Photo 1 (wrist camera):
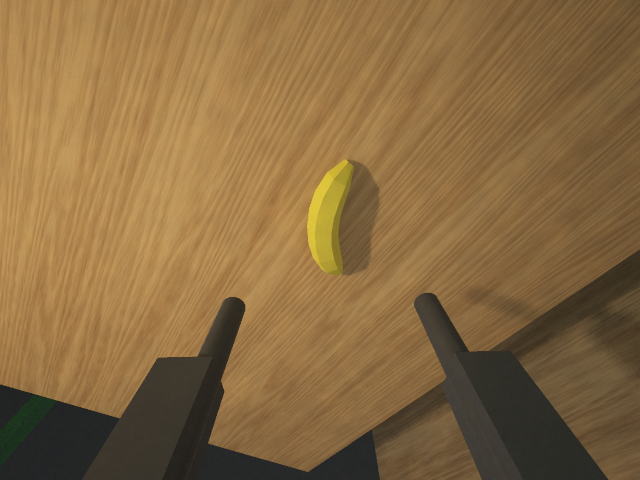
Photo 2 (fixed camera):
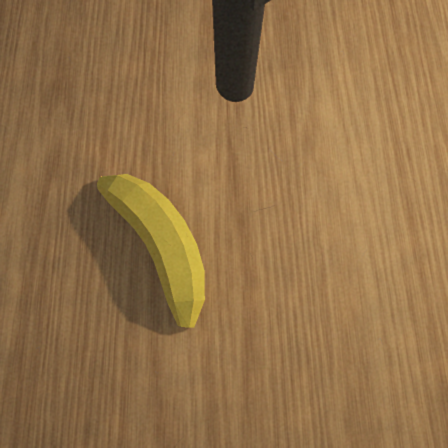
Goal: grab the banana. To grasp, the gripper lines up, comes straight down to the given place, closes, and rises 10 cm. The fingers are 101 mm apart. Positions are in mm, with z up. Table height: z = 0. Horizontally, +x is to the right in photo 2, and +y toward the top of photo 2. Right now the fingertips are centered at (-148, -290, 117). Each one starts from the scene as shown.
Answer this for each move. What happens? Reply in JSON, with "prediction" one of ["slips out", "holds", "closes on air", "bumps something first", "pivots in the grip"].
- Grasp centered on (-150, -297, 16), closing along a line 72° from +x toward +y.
{"prediction": "slips out"}
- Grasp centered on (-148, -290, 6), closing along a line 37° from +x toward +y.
{"prediction": "holds"}
